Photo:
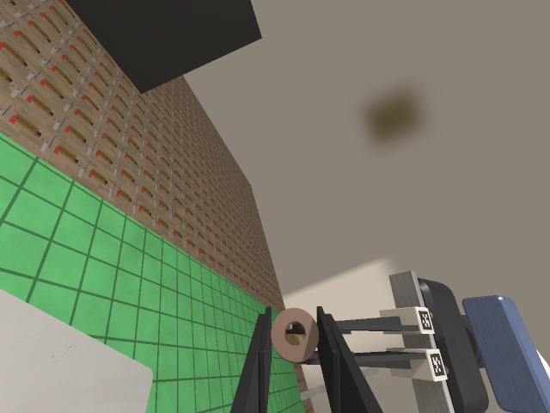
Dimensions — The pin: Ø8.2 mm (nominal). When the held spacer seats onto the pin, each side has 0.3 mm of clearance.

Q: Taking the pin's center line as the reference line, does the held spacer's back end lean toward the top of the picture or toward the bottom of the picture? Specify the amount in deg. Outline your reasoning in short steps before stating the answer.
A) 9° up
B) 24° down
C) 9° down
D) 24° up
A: Leading end at (294, 335)
10 mm back along its center line: (295, 330)
If it were straight, that would be at (291, 335)
The difference has a component of 4.5 px toward the top of the picture
At about 2.92 px/mm, that's 4.5 / 2.92 = 1.5 mm
Its back end leans asin(1.5 / 10) = 9° that way, so its leading end points toward the bottom of the picture
Answer: A

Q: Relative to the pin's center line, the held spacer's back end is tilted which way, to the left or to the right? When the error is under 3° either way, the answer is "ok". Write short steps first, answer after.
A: Leading end at (294, 335)
10 mm back along its center line: (295, 330)
If it were straight, that would be at (291, 335)
The difference has a component of 4.1 px to the right
At about 2.53 px/mm, that's 4.1 / 2.53 = 1.6 mm
Its back end leans asin(1.6 / 10) = 9° that way, so its leading end points to the left
Answer: Right

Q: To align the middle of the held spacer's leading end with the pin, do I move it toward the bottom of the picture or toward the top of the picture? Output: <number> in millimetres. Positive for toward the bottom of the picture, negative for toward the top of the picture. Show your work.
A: Leading end at (294, 335), pin at (289, 344)
Gap along the axis ≈ 3.6 mm
Pushed straight on, it lands at (295, 335)
Its miss has a component of 8.9 px toward the top of the picture
Scale that way ≈ 2.65 px/mm
Offset = 8.9 / 2.65 = 3.4 mm
Answer: 3.4
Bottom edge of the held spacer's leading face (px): (295, 363)
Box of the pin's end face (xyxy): [280, 333, 299, 355]
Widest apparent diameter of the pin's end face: 22 px
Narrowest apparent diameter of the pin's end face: 19 px
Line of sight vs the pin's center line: 9°
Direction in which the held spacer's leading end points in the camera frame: [0.02, 0.62, 0.78]
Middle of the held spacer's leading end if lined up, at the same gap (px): (288, 344)
